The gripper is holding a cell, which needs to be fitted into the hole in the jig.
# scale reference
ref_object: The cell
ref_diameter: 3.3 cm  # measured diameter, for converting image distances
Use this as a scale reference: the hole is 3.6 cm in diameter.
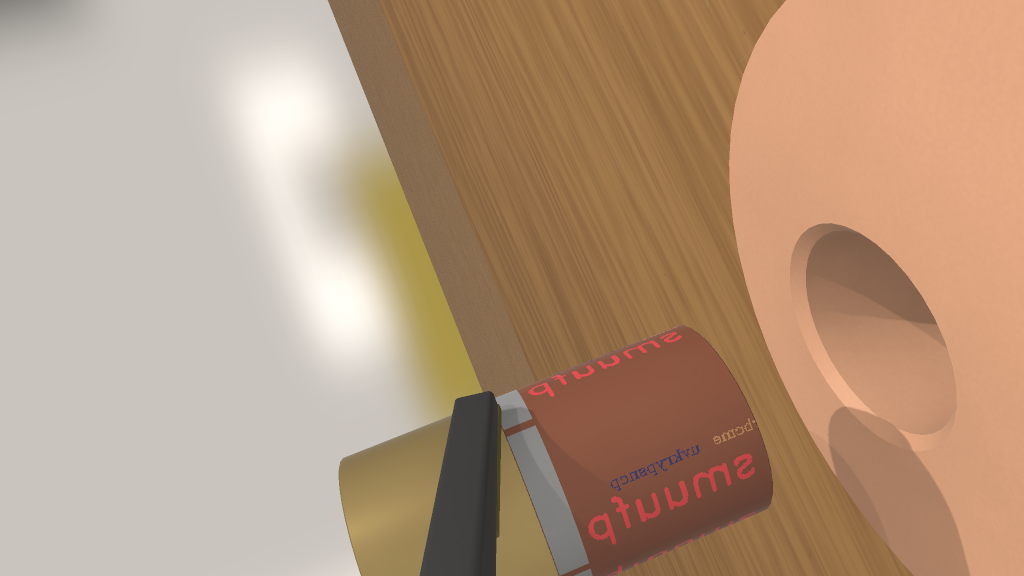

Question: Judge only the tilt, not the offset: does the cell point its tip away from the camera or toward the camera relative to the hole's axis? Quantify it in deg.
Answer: 0°
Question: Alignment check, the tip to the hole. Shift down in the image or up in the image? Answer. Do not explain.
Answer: Up
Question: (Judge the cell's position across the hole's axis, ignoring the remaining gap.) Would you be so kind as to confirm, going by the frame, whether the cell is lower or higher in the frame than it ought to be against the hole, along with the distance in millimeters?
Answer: Lower, 2.9 mm
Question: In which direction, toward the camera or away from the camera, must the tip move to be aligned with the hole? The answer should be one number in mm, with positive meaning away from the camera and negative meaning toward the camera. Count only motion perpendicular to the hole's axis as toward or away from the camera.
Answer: -6.3
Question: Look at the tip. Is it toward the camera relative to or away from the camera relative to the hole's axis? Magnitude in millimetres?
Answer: 6.3 mm away
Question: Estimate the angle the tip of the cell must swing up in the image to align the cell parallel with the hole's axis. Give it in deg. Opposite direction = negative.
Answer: 0
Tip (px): [718, 415]
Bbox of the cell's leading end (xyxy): [672, 324, 774, 509]
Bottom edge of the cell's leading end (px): [762, 509]
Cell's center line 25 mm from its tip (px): [582, 471]
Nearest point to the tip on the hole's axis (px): [721, 394]
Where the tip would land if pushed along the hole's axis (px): [852, 359]
